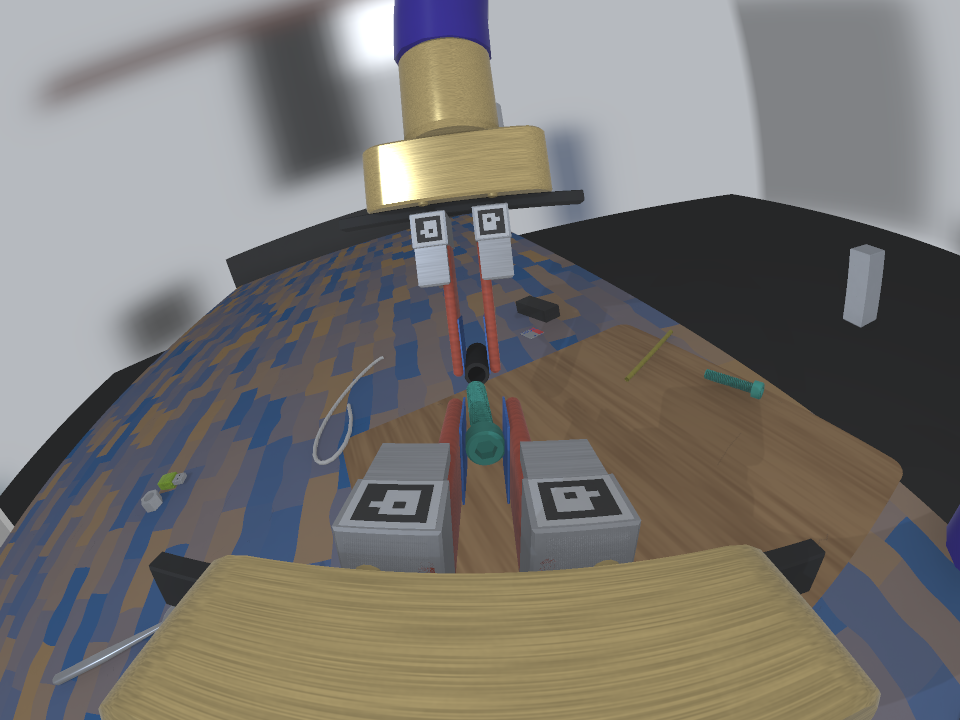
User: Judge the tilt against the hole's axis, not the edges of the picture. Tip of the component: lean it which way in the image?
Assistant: Right
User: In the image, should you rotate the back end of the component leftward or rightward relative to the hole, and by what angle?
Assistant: Leftward, 4.2°
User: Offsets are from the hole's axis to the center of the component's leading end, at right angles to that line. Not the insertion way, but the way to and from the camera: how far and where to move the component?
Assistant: 4.9 mm farther from the camera
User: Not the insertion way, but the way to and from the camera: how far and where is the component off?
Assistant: 4.9 mm too close to the camera
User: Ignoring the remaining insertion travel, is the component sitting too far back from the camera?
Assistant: No.
